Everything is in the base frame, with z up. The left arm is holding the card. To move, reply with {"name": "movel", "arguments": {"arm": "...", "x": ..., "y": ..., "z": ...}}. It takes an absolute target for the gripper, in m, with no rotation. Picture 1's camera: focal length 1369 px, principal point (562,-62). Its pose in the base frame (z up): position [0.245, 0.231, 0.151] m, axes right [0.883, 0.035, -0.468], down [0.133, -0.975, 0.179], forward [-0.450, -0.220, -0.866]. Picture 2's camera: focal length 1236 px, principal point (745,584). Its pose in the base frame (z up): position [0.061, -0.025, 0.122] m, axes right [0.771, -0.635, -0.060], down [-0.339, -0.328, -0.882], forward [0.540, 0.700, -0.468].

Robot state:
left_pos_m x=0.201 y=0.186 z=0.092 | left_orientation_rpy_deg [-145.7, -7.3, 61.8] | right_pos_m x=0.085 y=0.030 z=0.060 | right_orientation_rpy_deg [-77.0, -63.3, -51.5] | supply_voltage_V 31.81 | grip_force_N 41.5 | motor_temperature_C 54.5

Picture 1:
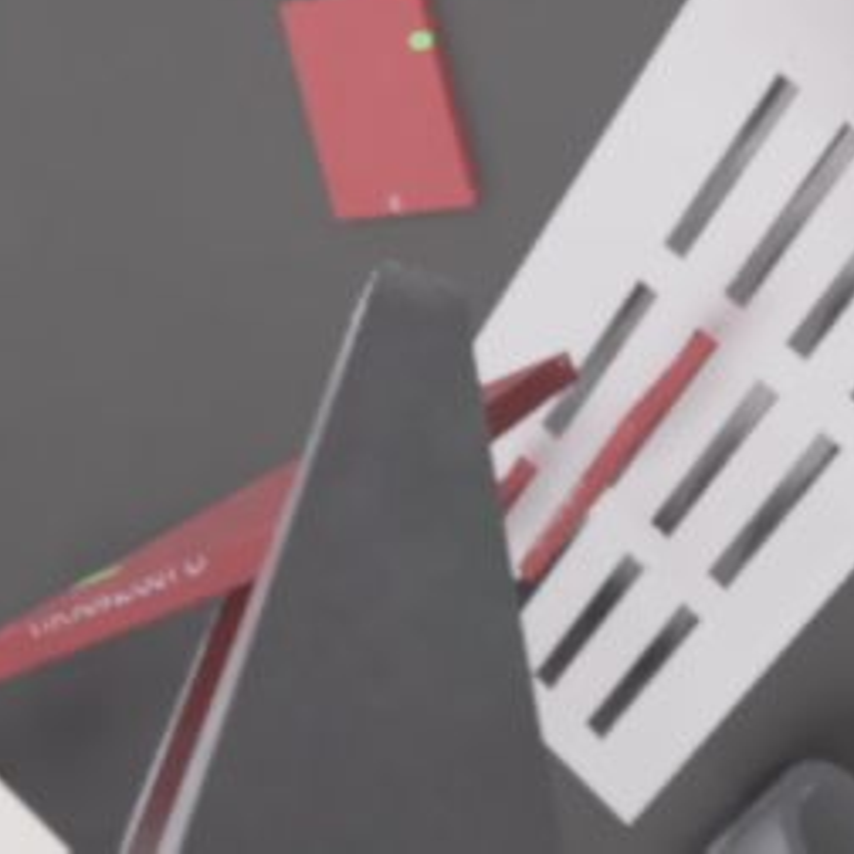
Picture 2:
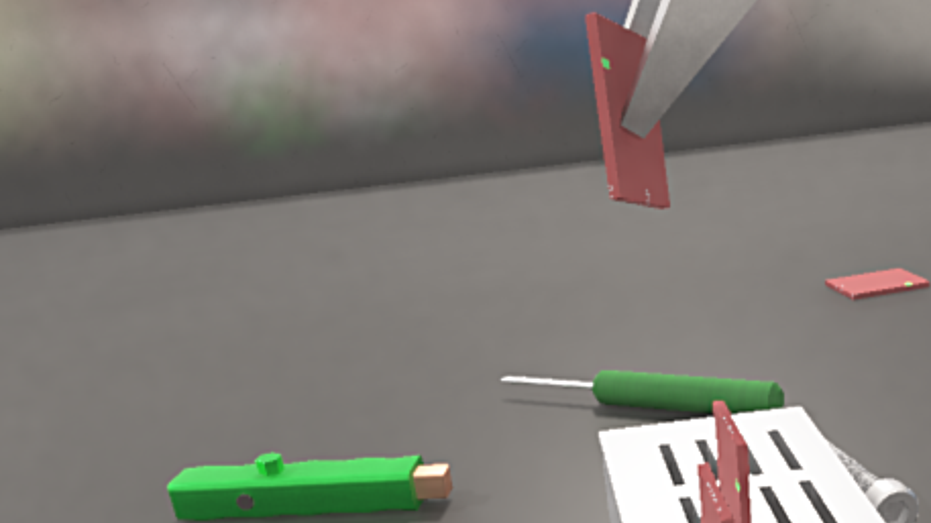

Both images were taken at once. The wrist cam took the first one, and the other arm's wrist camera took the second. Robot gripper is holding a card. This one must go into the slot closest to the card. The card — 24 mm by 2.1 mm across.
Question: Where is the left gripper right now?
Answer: x=0.201 y=0.186 z=0.092
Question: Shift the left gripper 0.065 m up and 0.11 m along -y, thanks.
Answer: {"name": "movel", "arguments": {"arm": "left", "x": 0.201, "y": 0.076, "z": 0.157}}
